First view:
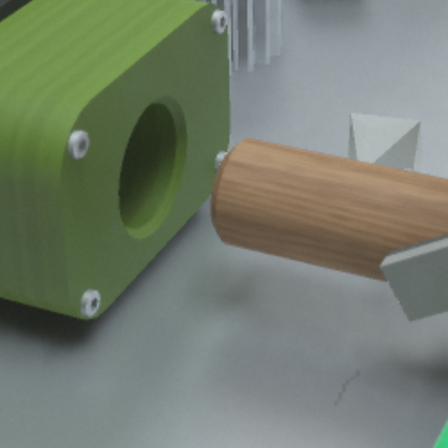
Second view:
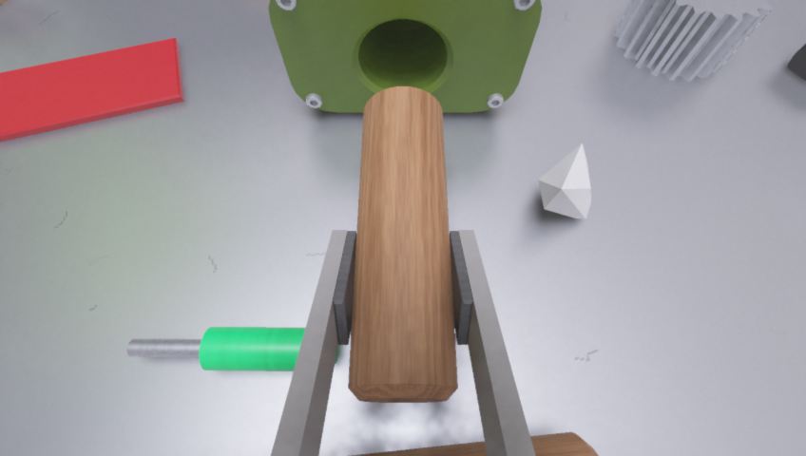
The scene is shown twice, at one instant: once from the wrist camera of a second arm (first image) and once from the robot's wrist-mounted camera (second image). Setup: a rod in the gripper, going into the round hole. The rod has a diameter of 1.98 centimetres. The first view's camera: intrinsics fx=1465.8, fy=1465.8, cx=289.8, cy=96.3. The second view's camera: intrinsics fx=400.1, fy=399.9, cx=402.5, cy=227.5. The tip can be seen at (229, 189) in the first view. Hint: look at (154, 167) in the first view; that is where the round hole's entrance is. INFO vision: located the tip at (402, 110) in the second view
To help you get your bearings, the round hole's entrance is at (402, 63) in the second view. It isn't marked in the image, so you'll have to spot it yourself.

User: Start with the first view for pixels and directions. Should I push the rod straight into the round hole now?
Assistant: Yes. It's lined up and straight, so guide it straight in.
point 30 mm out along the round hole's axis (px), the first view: (303, 200)
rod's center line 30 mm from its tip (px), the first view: (384, 223)
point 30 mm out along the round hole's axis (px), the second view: (402, 154)
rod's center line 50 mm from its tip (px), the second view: (402, 303)
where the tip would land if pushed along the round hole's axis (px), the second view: (402, 66)
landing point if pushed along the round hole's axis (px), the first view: (154, 172)
